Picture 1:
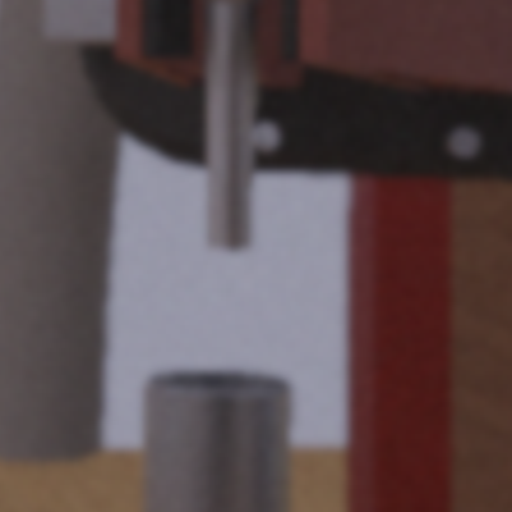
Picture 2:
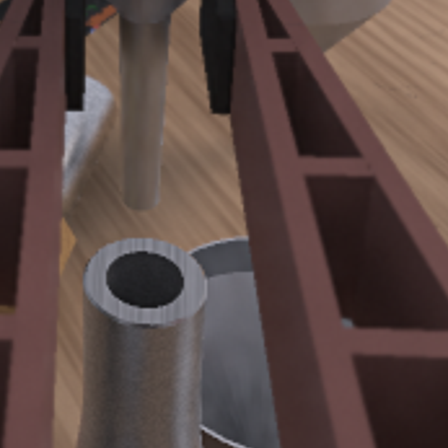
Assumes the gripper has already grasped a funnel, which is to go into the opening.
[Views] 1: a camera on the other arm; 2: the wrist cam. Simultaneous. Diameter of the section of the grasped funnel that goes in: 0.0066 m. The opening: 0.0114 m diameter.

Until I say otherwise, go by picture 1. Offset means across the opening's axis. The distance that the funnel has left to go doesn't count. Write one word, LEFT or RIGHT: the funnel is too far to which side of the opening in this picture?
RIGHT

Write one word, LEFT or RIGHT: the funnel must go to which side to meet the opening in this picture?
LEFT

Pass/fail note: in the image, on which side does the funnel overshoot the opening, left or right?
Right

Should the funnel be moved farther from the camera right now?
No

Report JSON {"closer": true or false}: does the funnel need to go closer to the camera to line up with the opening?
{"closer": true}
